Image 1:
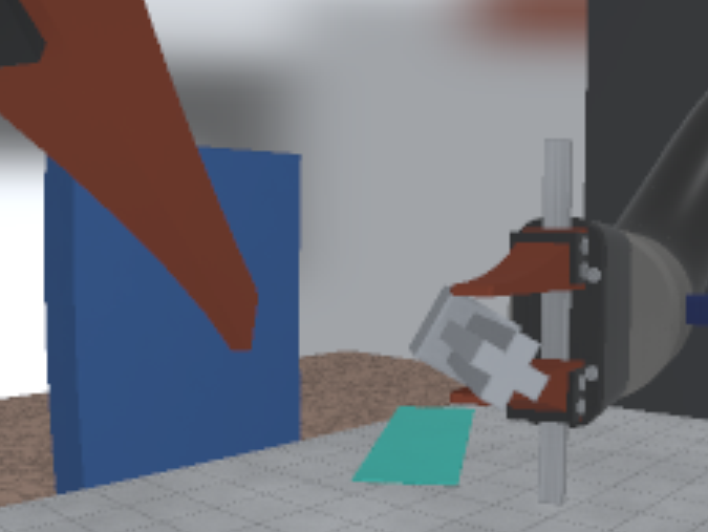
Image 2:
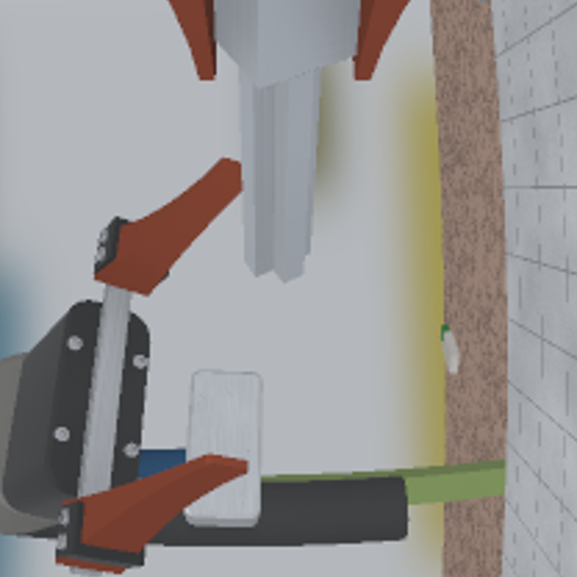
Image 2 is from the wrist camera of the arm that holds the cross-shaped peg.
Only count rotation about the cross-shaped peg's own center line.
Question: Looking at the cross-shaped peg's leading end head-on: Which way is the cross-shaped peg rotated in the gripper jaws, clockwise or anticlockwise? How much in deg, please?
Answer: clockwise, 29 degrees
